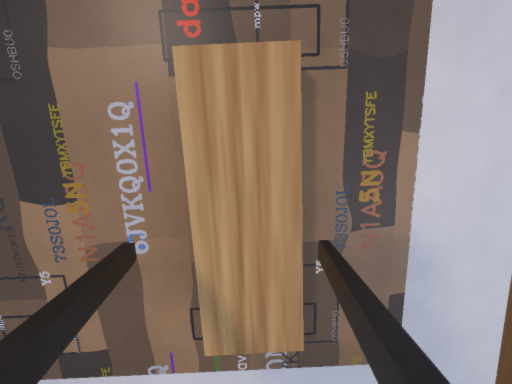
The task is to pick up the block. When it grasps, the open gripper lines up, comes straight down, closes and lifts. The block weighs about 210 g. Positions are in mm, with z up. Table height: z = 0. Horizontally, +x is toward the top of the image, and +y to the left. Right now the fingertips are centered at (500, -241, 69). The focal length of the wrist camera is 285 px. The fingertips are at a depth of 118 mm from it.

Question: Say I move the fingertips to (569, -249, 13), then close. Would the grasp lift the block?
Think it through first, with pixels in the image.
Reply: Open fingertips: (176, 87) and (314, 86)
Their height above the table: 13 mm
Way in: clear.
The fingers overlap it by 24 mm from their tips.
Width at the pads: 57 mm
Once gripped, the pads press on it head-on.
Weight: about 210 g
Center of mass: (246, 208), 67 mm horizontally from the middle of where it's gripped
The pads can hold that.
Answer: Yes
